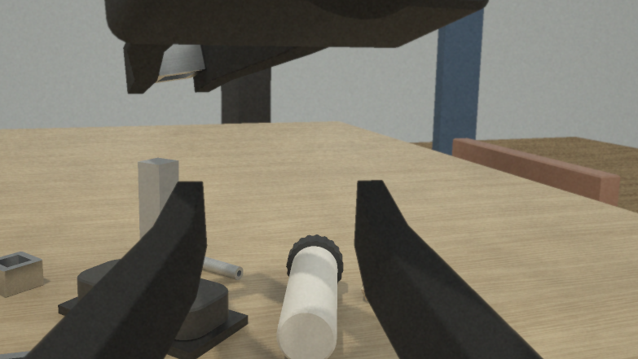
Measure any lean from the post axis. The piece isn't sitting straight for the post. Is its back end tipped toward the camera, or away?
Away
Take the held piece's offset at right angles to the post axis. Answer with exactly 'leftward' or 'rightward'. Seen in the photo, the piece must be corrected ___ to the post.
leftward
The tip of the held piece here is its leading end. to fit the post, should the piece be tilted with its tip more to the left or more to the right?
left
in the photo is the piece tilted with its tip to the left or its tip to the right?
right
